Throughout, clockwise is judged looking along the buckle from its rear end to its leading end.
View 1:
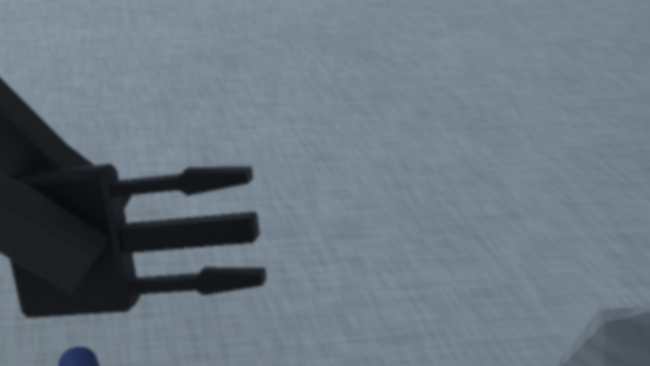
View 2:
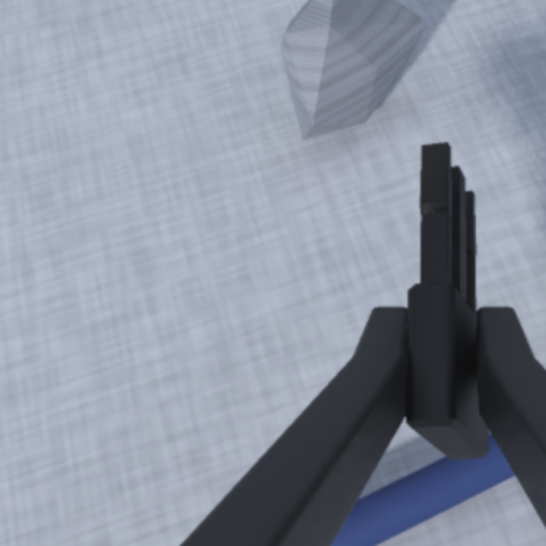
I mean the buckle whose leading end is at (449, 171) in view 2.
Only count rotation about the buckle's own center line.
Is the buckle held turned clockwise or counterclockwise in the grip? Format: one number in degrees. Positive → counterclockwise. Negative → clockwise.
14
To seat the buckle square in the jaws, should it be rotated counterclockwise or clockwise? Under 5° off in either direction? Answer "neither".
clockwise
